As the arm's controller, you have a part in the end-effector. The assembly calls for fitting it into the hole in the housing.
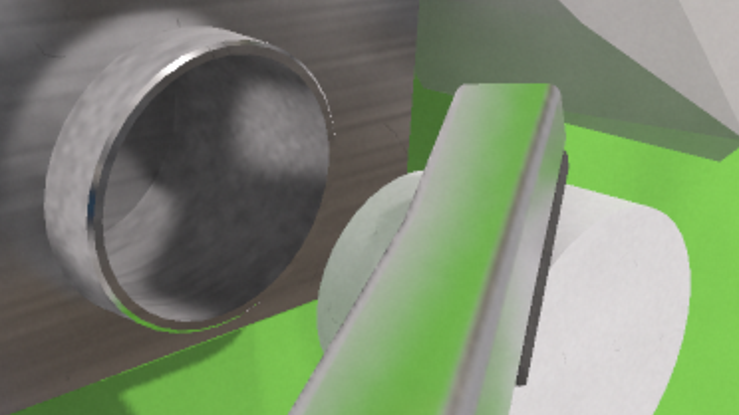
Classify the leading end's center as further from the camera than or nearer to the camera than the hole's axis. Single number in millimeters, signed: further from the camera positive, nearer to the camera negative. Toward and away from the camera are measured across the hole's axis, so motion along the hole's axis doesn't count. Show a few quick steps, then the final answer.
Leading end at (405, 277), hole at (225, 189)
Gap along the axis ≈ 22.3 mm
Pushed straight in, it lands at (235, 213)
Its miss has a component of 18.9 px further from the camera
Scale that way ≈ 7.24 px/mm
Offset = 18.9 / 7.24 = 2.6 mm
Answer: 2.6

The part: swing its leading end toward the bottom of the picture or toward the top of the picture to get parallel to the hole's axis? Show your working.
Leading end at (405, 277)
20 mm back along its center line: (569, 347)
If it were straight, that would be at (574, 342)
The difference has a component of 6.7 px toward the bottom of the picture
At about 11.02 px/mm, that's 6.7 / 11.02 = 0.6 mm
Its back end leans asin(0.6 / 20) = 2° that way, so its leading end points toward the top of the picture
Answer: down

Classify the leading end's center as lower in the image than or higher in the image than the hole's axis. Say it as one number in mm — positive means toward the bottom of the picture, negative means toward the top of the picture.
1.9

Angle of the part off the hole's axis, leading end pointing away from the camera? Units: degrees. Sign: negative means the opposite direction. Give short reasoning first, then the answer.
Leading end at (405, 277)
20 mm back along its center line: (569, 347)
If it were straight, that would be at (574, 342)
The difference has a component of 2.9 px nearer to the camera
At about 5.39 px/mm, that's 2.9 / 5.39 = 0.5 mm
Its back end leans asin(0.5 / 20) = 1° that way, so its leading end points further from the camera
Answer: 1
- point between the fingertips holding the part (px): (537, 286)
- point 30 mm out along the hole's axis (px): (461, 277)
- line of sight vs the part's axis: 52°
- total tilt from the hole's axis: 2°
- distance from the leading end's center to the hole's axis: 3.2 mm
